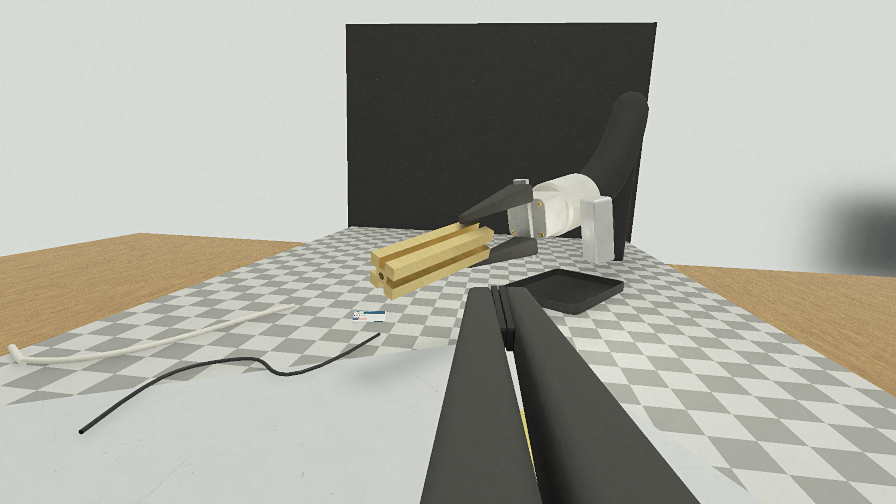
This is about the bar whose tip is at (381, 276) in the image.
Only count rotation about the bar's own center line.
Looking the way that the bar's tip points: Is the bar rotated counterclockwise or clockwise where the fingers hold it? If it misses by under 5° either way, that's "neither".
Counterclockwise
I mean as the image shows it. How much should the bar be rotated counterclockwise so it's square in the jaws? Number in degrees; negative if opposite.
22.6
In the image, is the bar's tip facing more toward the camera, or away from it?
Toward
